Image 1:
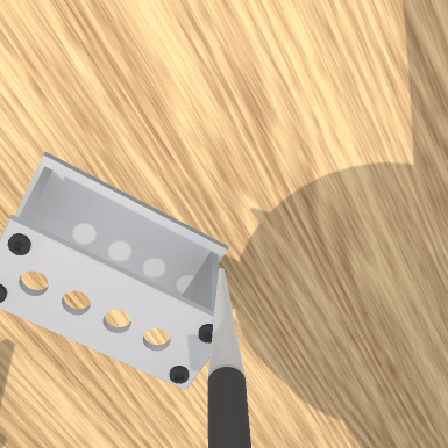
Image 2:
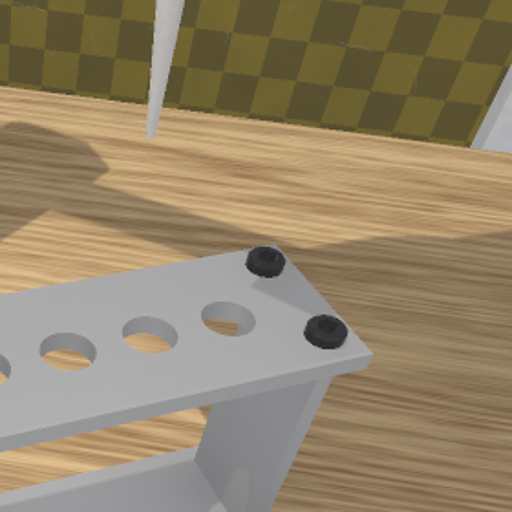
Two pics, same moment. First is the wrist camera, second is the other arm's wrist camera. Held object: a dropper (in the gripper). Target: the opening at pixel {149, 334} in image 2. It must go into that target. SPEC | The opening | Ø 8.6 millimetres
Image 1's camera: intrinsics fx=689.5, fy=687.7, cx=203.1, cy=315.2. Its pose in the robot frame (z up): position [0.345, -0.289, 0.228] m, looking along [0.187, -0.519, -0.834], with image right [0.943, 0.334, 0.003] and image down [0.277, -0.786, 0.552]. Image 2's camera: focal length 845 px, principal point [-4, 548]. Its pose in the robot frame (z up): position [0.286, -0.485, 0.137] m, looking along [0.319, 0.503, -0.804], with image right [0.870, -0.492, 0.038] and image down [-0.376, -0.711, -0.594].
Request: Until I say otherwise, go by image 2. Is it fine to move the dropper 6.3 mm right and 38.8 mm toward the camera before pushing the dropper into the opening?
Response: No. Tilt the dropper's back end 2° right, pivoting on its tip. Then make that move, and push it straight in.
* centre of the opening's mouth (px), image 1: [117, 321]
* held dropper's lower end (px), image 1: [221, 270]
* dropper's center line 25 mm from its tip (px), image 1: [223, 318]
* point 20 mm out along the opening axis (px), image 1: [109, 361]
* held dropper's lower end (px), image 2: [150, 136]
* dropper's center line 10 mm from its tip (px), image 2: [159, 74]
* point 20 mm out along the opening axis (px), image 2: [177, 216]
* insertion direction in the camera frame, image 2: [-0.04, 0.59, 0.80]
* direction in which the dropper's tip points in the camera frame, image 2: [0.00, 0.61, 0.79]
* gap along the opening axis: 10.5 mm
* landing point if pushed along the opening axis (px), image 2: [139, 193]
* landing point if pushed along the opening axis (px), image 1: [220, 252]
